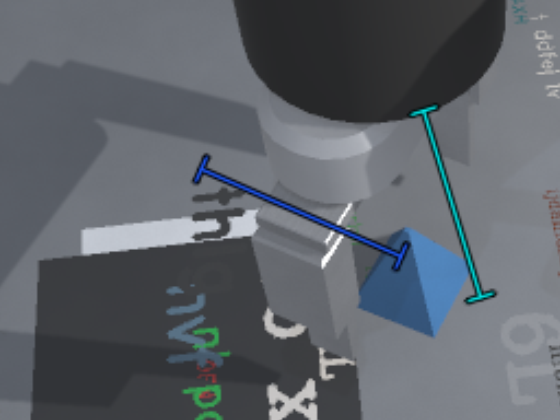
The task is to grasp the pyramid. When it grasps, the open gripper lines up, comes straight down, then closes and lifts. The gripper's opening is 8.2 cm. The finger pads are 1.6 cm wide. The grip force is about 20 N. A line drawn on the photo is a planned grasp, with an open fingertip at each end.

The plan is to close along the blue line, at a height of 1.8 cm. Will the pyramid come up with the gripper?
No.
